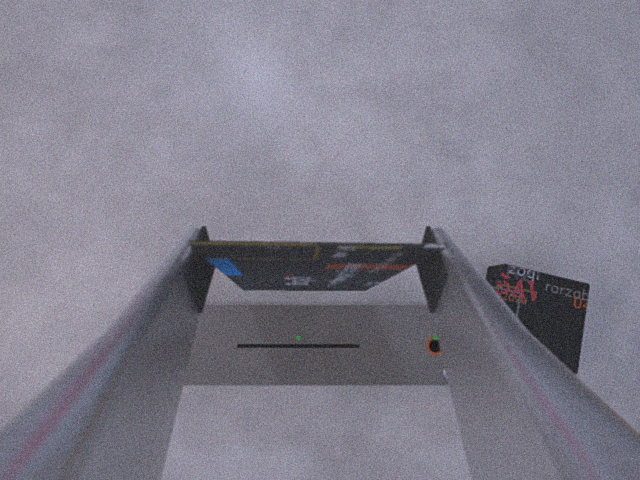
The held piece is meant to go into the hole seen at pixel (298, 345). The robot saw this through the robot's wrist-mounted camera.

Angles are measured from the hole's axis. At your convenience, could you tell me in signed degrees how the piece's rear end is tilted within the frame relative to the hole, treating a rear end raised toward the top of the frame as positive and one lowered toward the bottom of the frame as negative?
+6°
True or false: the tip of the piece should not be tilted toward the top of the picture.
False
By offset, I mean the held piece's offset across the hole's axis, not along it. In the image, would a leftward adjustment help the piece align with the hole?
Yes
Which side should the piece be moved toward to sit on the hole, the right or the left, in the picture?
left
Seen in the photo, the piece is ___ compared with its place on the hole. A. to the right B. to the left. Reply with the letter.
A
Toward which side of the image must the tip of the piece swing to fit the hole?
Right
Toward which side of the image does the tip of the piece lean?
Left
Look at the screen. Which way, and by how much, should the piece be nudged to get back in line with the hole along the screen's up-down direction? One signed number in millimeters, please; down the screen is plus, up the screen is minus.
+25 mm
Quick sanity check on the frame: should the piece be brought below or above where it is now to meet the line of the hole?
Below
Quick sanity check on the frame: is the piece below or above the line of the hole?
Above
